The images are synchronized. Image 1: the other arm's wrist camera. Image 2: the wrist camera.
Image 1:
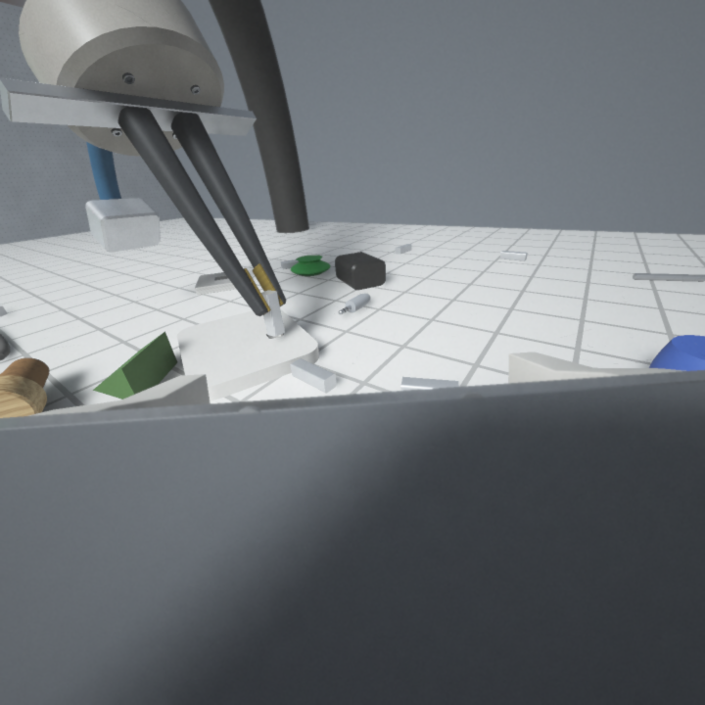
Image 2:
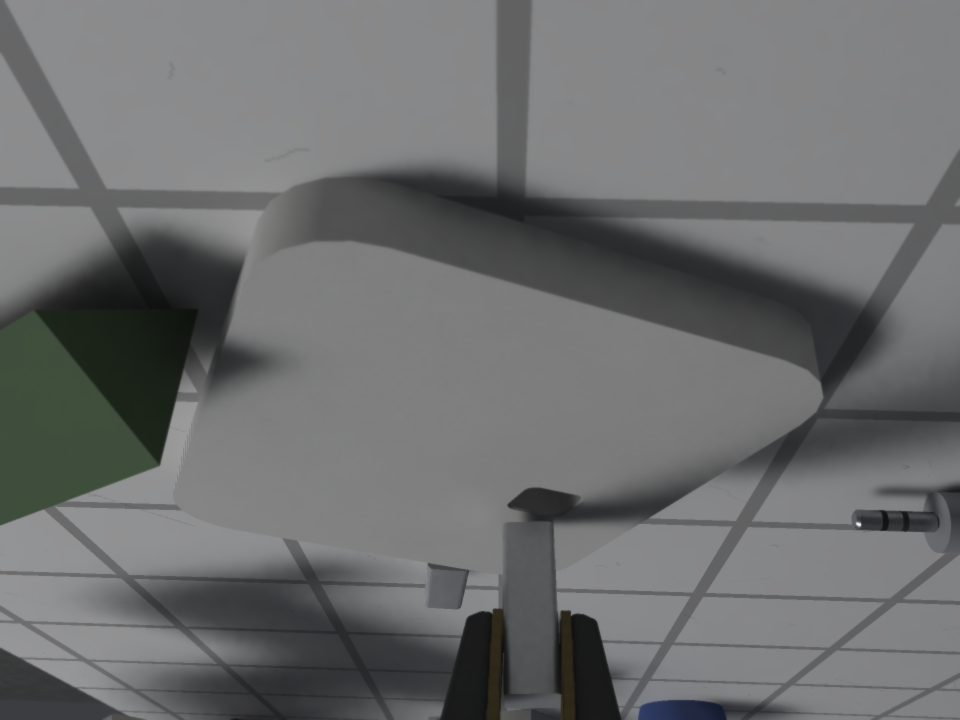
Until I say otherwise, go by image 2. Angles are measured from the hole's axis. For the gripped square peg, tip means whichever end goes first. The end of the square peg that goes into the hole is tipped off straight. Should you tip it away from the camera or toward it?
toward
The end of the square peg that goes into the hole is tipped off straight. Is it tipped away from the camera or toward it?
away
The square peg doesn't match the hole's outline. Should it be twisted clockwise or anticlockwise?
clockwise
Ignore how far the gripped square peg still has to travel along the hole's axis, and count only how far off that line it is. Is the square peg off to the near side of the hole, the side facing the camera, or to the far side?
far
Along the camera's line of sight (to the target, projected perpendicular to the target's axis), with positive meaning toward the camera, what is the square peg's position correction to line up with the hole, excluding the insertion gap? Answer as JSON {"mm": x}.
{"mm": 5.1}
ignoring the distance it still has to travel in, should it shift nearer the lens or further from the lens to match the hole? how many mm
nearer the lens, 5.1 mm
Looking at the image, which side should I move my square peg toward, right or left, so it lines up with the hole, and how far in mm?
Right, 2.8 mm
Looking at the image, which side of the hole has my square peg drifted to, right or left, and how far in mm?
Left, 2.8 mm
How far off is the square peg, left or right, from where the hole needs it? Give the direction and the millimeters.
2.8 mm left
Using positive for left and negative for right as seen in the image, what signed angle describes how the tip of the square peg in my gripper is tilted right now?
2°
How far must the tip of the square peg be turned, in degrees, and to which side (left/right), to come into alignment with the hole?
2 degrees, right
